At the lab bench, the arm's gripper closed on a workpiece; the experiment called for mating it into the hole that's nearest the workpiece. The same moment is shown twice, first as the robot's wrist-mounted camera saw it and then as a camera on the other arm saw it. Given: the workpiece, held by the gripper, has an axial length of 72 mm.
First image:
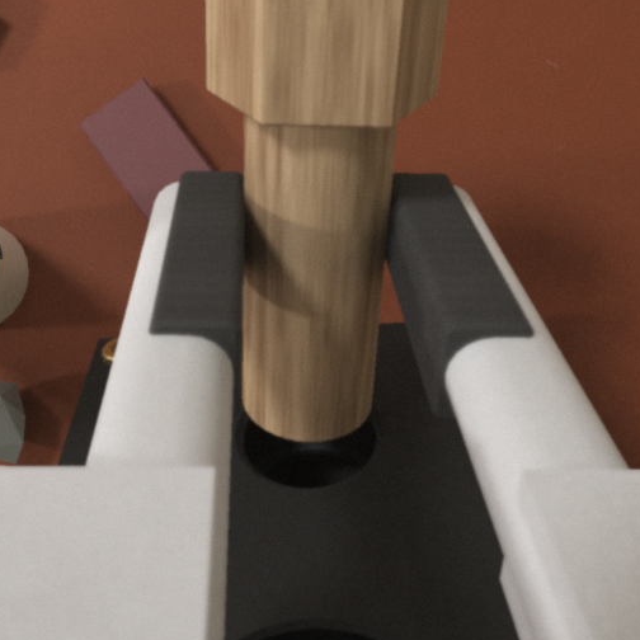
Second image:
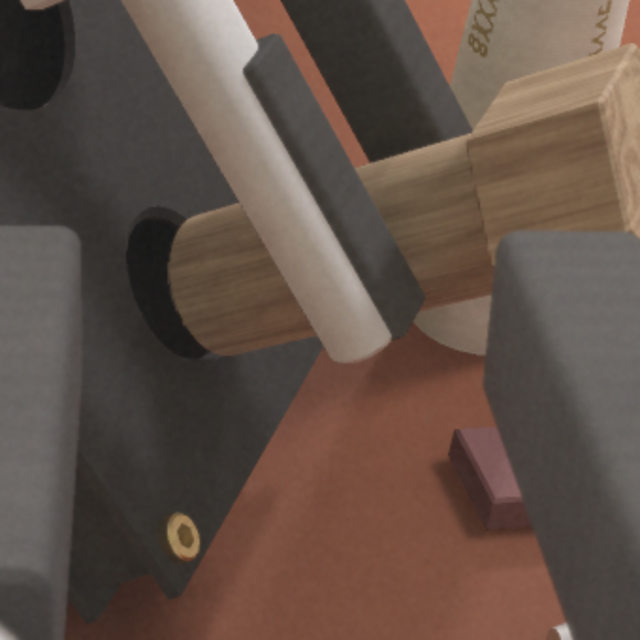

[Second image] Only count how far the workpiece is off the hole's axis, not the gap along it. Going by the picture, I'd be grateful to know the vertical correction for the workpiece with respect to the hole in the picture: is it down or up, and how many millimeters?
Up, 1.8 mm

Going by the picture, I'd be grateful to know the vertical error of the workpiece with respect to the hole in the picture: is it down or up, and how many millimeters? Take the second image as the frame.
Down, 1.8 mm

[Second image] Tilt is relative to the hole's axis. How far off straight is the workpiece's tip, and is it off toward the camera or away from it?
4°, away from the camera

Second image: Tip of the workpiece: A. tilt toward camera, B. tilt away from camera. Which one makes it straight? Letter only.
A

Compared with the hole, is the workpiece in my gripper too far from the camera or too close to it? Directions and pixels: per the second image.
It's too far from the camera.

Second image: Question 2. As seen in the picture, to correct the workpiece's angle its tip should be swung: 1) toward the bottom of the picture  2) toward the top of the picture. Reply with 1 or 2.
1
